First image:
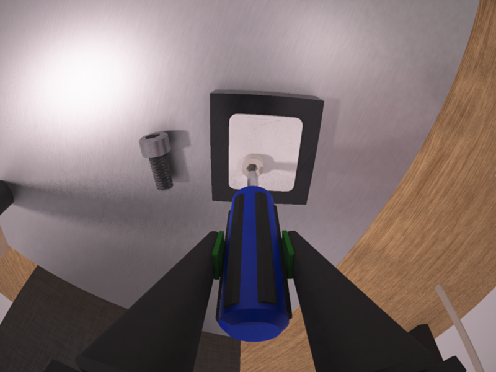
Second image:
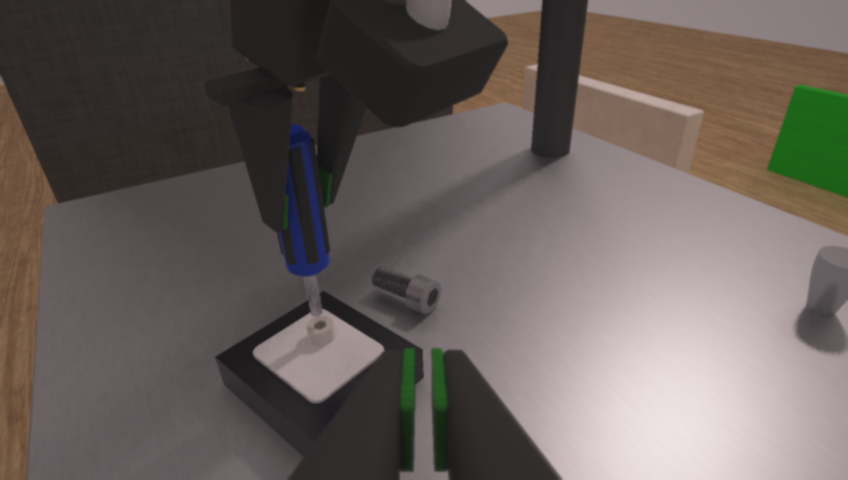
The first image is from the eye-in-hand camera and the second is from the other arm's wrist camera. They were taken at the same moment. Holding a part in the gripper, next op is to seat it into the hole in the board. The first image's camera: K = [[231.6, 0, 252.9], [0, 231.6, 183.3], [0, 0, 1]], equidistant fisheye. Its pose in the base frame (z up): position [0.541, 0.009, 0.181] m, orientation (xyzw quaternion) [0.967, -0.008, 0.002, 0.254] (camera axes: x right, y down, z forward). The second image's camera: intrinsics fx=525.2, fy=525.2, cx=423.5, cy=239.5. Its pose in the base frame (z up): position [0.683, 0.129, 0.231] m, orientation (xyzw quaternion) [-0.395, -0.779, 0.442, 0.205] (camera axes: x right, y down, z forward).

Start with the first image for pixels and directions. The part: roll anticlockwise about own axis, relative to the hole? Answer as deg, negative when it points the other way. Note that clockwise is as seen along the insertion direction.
+3
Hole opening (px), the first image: (252, 168)
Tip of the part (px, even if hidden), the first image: (252, 174)
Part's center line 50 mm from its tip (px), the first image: (252, 221)
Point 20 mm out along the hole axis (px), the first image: (252, 182)
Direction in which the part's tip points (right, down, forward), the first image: [-0.01, -0.49, 0.87]
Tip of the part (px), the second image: (316, 313)
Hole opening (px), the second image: (319, 324)
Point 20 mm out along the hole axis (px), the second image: (314, 296)
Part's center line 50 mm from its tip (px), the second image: (303, 237)
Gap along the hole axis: 8 mm
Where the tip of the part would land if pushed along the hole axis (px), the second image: (318, 323)
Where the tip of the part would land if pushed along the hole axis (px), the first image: (252, 169)
